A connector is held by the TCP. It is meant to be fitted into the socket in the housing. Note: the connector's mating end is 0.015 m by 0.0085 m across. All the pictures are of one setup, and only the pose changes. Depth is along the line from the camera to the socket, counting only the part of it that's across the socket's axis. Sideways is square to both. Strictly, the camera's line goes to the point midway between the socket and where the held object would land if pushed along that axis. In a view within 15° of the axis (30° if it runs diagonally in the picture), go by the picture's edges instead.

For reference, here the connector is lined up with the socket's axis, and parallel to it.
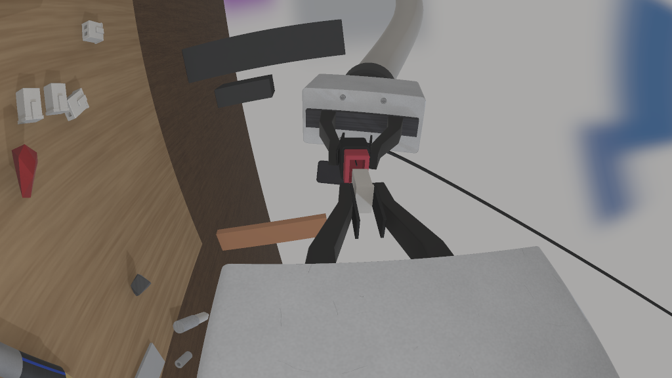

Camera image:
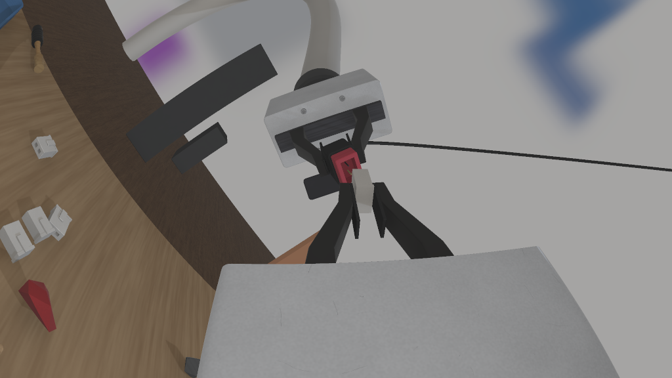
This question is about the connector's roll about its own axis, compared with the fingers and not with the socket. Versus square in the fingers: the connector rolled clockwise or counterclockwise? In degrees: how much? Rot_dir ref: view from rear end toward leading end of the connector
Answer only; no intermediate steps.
0°
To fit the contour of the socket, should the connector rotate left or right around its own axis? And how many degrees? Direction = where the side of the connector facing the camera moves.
left, 18°
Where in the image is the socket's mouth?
(350, 171)
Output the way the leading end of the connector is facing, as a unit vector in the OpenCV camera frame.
[-0.07, -0.54, 0.84]
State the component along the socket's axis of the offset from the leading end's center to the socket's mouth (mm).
13 mm

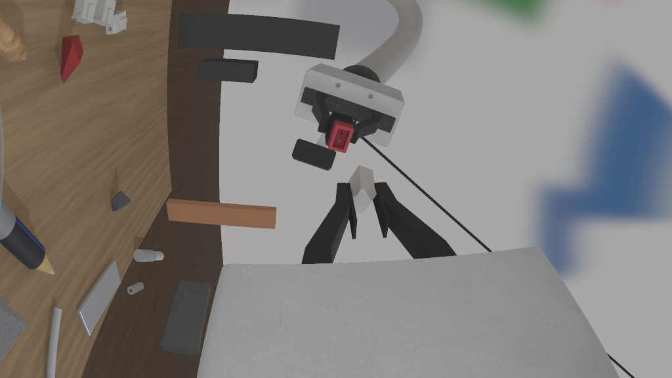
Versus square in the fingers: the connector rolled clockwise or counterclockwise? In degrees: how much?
clockwise, 23°
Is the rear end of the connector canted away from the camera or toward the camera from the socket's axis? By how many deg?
away, 9°
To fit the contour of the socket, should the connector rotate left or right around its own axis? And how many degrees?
left, 7°
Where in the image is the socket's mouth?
(341, 139)
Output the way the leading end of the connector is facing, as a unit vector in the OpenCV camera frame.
[0.00, -0.68, 0.73]
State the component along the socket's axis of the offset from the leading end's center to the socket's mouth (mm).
60 mm

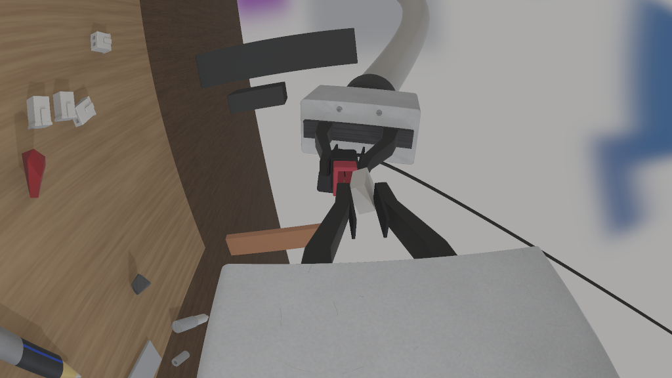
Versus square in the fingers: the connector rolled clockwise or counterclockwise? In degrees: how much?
counterclockwise, 25°
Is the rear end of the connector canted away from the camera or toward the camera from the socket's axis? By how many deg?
away, 1°
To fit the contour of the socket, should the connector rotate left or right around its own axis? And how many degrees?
right, 24°
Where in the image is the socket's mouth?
(344, 182)
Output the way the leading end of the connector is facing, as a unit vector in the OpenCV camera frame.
[0.15, -0.55, 0.82]
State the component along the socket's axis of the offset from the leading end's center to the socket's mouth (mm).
12 mm

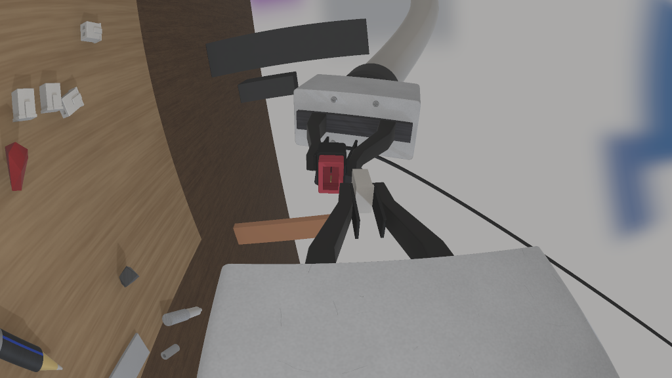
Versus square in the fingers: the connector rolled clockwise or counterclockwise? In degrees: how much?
0°
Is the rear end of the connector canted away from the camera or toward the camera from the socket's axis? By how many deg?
0°
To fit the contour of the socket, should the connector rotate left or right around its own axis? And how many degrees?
0°
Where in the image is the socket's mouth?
(330, 178)
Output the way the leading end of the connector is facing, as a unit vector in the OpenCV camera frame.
[-0.07, -0.54, 0.84]
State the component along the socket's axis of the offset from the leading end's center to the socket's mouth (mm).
1 mm

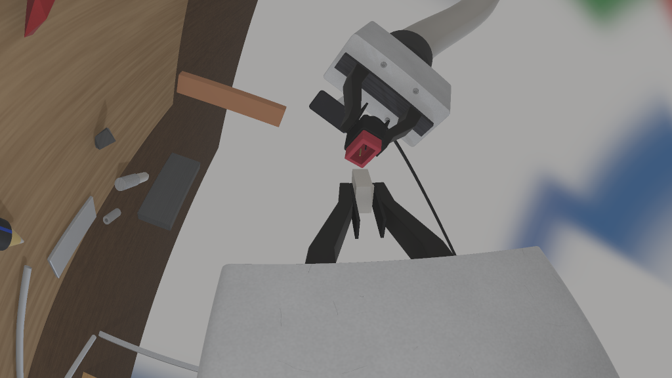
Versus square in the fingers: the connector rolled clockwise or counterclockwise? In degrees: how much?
0°
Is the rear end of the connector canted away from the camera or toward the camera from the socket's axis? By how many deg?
toward, 17°
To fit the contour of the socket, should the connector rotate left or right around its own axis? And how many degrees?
right, 30°
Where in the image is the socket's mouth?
(362, 154)
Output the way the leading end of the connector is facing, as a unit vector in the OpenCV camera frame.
[-0.07, -0.54, 0.84]
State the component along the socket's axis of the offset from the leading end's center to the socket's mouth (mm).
21 mm

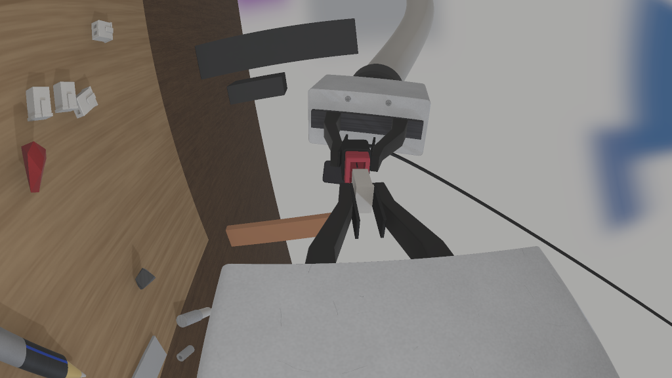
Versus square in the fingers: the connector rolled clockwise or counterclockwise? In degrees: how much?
0°
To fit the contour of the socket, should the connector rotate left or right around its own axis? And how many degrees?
0°
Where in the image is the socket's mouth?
(357, 173)
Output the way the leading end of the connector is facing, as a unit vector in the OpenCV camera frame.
[-0.07, -0.54, 0.84]
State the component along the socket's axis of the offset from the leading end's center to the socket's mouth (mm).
11 mm

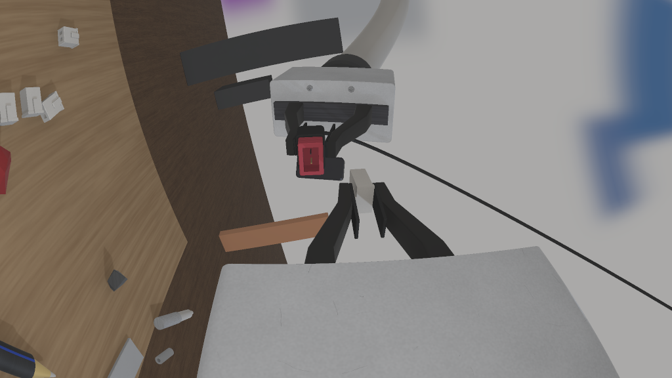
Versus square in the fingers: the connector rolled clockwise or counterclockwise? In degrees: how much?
0°
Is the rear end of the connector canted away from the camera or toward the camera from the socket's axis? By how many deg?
away, 1°
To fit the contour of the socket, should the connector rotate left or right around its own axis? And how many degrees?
left, 2°
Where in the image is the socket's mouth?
(311, 159)
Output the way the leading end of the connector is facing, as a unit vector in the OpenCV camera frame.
[-0.15, -0.54, 0.83]
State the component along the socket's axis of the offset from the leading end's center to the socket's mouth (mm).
9 mm
